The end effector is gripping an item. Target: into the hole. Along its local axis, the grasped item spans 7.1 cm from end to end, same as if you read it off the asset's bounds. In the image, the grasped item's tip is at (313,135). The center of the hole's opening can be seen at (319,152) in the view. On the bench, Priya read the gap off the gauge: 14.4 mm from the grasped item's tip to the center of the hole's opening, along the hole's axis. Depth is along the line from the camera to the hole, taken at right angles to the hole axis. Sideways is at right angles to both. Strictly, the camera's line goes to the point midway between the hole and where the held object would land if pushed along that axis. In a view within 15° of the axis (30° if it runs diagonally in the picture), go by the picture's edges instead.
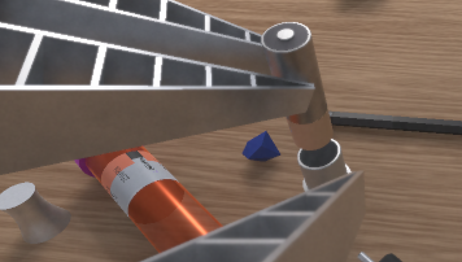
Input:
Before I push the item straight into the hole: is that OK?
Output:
No. Tilt the item's tail end 6 deg away from the camera, pivoting on its tip. Then slide it straight in.
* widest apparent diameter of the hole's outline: 40 px
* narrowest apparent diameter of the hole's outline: 27 px
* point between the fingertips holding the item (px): (305,81)
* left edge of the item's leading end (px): (293,141)
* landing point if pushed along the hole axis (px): (319,152)
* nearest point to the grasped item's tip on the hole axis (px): (313,135)
